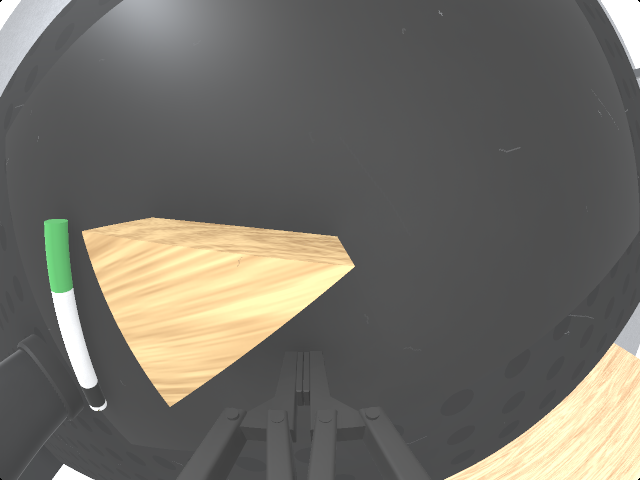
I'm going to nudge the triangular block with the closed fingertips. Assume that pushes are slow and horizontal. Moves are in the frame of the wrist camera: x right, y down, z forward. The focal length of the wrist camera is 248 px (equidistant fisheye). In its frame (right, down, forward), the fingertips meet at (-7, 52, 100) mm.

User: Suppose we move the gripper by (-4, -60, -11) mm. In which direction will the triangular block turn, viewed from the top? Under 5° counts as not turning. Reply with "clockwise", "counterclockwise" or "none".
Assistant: counterclockwise

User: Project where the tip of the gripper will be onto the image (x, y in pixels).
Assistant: (289, 218)
